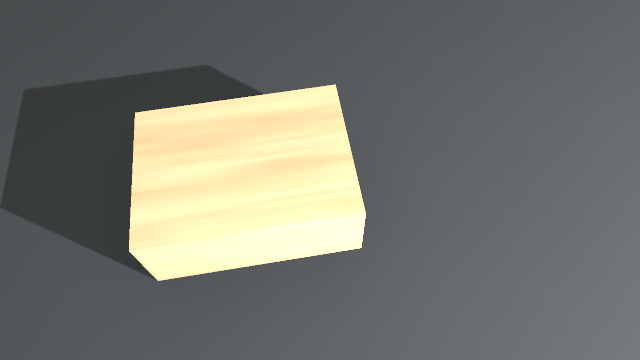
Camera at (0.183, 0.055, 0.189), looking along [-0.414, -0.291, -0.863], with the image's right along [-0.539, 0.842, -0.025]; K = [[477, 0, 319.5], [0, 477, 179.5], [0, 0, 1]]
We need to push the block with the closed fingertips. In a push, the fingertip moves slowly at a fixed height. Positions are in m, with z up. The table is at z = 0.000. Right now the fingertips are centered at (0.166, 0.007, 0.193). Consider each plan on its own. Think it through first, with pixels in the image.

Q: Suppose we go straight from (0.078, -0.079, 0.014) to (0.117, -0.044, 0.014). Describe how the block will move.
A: Center of mass: (248, 180)
Path: (214, 78) to (220, 167)
Looking along the push, its line passes 0.012 m right of the center of mass.
Pushing on the right turns it counterclockwise.
Answer: It slides, and turns counterclockwise by about 25° (seen from above).

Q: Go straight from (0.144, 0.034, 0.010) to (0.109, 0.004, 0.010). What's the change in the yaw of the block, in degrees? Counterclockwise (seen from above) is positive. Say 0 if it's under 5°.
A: Center of mass: (248, 180)
Path: (342, 320) to (325, 209)
Looking along the push, its line passes 0.031 m right of the center of mass.
Pushing on the right turns it counterclockwise.
Answer: 25

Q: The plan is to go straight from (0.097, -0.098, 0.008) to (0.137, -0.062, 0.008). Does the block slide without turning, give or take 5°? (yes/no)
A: Center of mass: (248, 180)
Path: (164, 96) to (163, 190)
Looking along the push, its line passes 0.038 m right of the center of mass.
Pushing on the right turns it counterclockwise.
Answer: no
